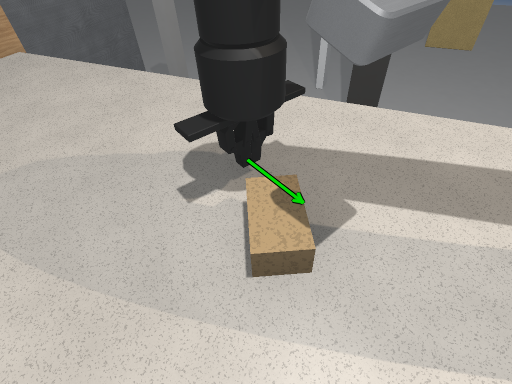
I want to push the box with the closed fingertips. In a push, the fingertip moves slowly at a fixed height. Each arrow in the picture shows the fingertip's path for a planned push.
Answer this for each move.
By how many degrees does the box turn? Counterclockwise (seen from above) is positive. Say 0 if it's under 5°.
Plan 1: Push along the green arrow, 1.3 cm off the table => -27
